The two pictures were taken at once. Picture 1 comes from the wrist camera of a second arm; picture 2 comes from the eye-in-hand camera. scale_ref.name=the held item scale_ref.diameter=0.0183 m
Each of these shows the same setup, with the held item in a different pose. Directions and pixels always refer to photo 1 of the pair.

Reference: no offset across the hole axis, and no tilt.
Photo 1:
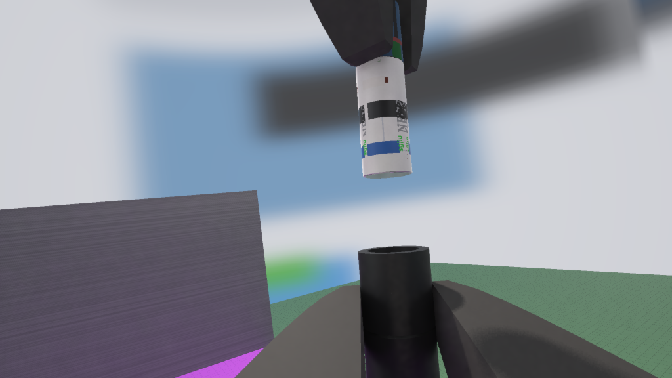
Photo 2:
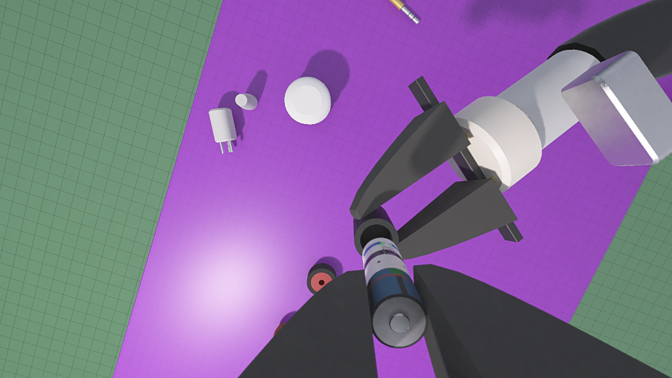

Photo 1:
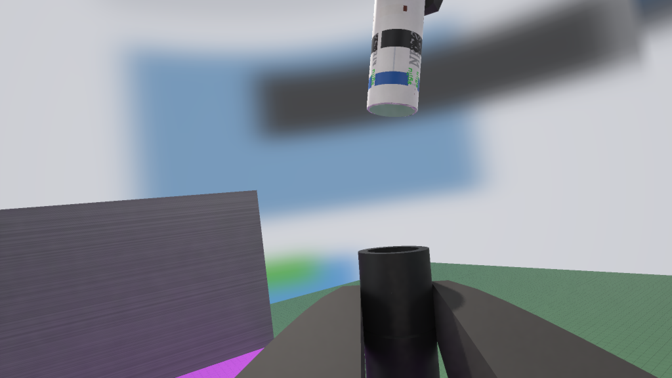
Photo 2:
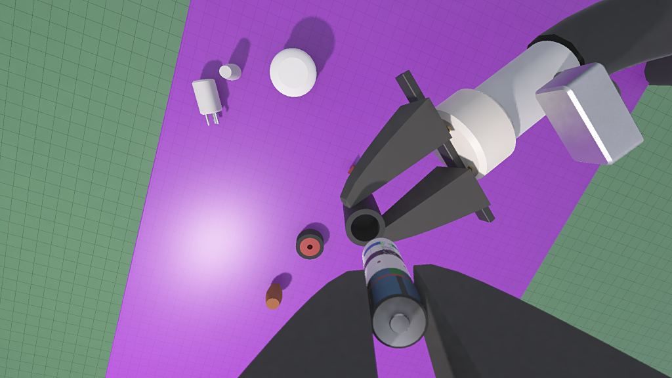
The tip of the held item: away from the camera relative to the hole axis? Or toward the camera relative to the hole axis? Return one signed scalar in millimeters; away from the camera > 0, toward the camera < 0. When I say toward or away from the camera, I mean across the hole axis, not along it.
-4.9
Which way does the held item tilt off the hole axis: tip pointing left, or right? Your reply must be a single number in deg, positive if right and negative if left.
-8
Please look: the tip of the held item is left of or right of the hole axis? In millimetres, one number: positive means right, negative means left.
+3.4
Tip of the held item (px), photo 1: (391, 111)
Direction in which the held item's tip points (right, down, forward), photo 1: [-0.08, 1.00, -0.05]

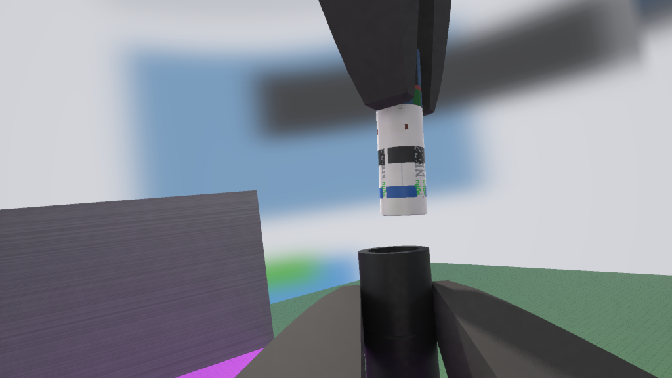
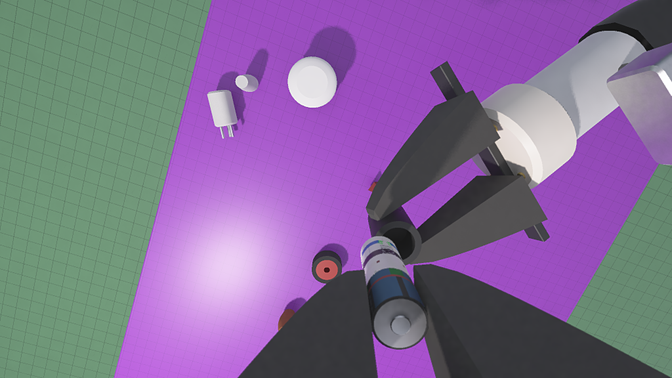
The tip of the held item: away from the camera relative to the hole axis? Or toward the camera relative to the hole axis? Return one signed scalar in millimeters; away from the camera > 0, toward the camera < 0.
+10.0
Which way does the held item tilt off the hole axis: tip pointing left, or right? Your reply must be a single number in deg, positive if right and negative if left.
-2
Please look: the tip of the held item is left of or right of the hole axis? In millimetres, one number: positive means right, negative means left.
+5.0
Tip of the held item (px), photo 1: (403, 214)
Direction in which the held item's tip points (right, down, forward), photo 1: [0.04, 1.00, -0.05]

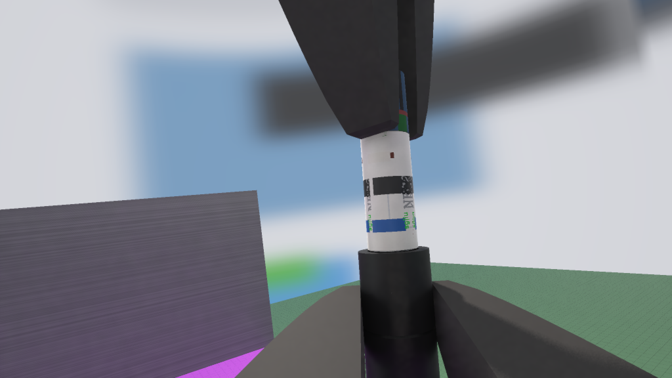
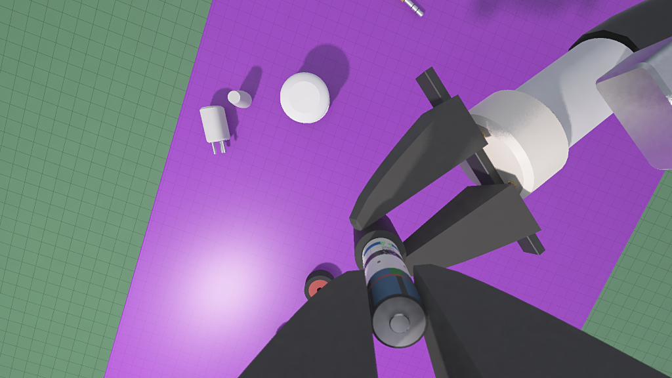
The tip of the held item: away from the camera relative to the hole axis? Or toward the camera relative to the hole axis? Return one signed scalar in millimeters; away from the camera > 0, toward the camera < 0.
-0.1
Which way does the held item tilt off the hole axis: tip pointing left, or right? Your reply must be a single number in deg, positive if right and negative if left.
0
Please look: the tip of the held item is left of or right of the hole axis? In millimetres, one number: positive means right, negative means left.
-0.1
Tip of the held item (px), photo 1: (392, 249)
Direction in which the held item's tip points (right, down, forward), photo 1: [0.06, 0.99, -0.09]

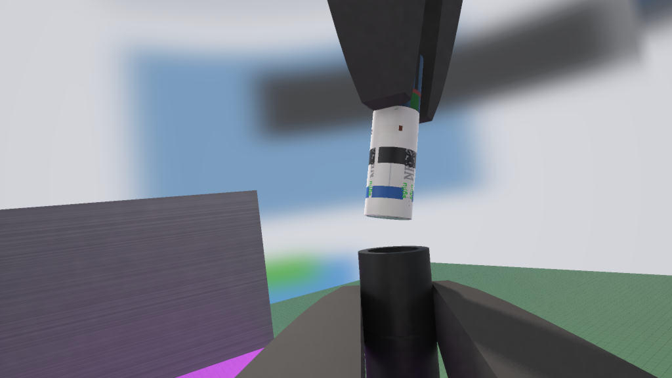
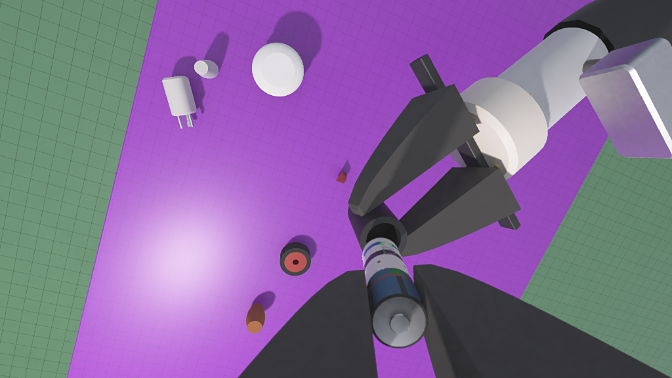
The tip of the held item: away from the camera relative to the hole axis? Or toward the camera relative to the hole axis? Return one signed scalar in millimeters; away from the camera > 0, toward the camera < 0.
+5.3
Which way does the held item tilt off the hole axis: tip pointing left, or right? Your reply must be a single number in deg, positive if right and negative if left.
-9
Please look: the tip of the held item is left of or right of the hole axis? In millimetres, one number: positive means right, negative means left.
-1.1
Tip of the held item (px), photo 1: (387, 218)
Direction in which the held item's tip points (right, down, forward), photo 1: [-0.10, 0.99, -0.13]
